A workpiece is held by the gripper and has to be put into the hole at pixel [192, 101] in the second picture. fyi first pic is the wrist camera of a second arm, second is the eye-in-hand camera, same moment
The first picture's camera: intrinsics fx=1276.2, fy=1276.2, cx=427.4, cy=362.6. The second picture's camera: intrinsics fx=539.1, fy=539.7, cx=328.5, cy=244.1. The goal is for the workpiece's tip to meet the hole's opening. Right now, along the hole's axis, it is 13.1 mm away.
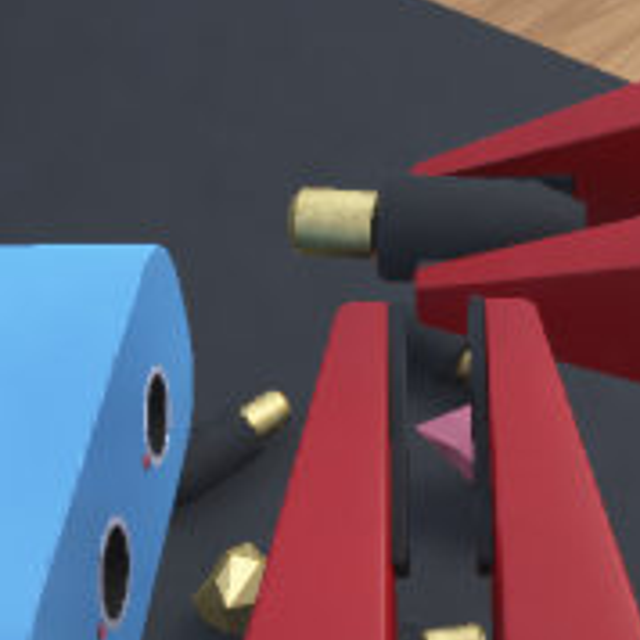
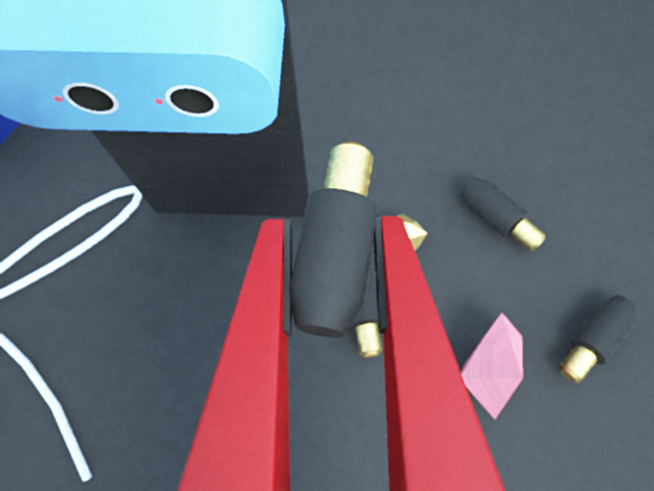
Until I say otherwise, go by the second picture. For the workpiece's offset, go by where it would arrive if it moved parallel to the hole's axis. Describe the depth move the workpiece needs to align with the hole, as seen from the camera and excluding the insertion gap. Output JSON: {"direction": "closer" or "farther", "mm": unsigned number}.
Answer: {"direction": "farther", "mm": 8}

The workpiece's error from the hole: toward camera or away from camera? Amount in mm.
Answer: Toward camera, 8 mm.

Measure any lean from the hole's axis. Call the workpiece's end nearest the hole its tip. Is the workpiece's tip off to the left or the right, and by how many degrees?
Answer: The right, 8°

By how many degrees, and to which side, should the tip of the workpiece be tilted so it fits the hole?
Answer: 8° to the left

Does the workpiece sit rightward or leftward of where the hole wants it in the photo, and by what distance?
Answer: Rightward, 39 mm

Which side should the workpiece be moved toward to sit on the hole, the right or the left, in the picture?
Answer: left

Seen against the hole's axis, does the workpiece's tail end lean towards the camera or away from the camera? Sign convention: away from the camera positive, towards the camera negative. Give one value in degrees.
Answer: 1
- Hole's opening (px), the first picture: [157, 415]
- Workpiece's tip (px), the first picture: [294, 220]
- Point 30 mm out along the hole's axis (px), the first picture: [395, 414]
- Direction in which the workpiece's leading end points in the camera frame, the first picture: [-0.99, -0.08, 0.15]
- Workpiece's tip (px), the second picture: [352, 150]
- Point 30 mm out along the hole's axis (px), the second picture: [175, 214]
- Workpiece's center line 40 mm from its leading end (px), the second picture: [321, 318]
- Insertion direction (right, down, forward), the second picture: [0.04, -0.94, 0.35]
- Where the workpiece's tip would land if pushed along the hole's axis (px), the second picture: [354, 102]
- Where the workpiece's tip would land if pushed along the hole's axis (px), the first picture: [205, 221]

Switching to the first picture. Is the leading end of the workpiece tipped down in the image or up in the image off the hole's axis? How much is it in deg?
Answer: Up, 5°

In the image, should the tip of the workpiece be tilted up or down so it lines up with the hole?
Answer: down
